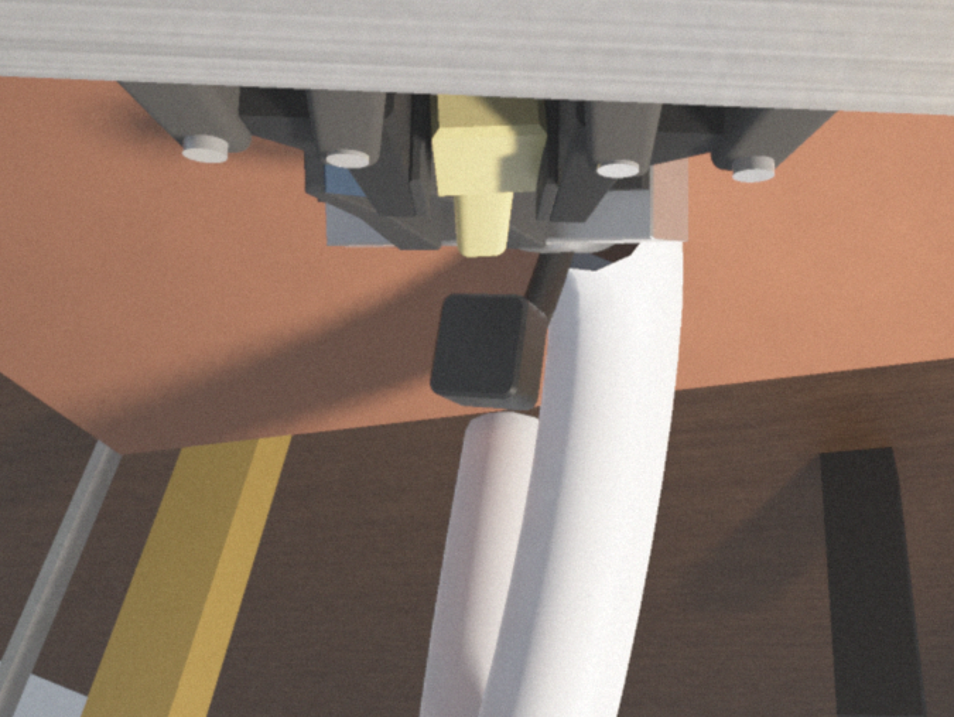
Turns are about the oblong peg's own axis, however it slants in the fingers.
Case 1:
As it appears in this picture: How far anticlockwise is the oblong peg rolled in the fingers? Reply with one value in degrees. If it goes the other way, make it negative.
5
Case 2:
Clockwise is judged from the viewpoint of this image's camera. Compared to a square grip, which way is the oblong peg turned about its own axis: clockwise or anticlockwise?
Anticlockwise
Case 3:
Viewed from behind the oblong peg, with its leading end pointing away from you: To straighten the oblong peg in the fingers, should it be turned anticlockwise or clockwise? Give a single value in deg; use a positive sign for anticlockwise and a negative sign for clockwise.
-5
